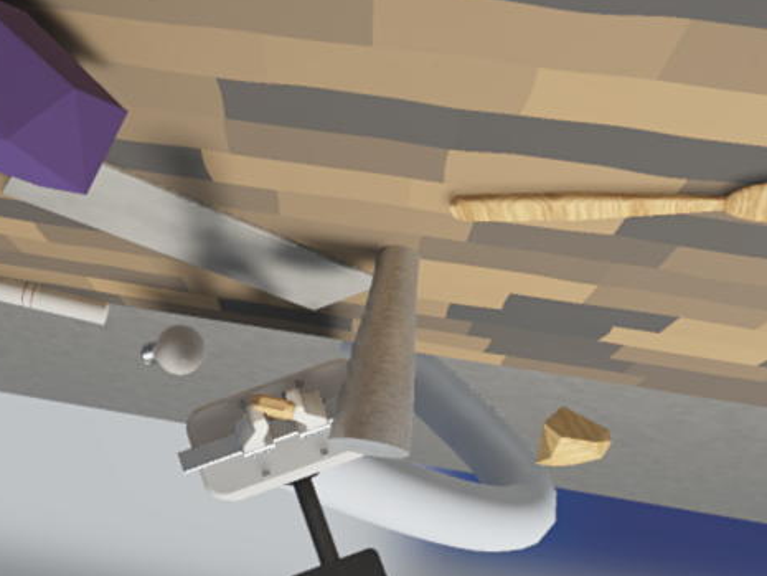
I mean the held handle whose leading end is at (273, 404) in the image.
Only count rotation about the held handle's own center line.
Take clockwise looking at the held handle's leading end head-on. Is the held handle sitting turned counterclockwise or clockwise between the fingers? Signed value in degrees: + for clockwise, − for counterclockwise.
32
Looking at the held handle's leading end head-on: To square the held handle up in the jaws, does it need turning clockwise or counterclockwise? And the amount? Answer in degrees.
counterclockwise, 32°
